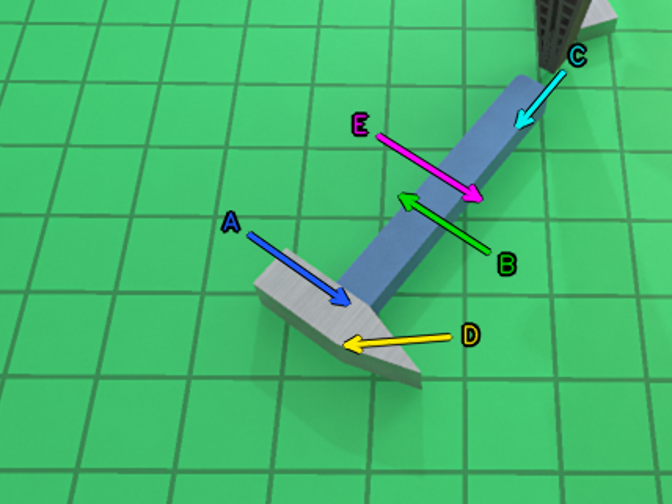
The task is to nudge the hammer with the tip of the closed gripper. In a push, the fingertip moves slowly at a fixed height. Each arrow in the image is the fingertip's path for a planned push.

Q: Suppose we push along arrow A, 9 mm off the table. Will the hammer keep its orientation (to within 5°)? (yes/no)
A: yes
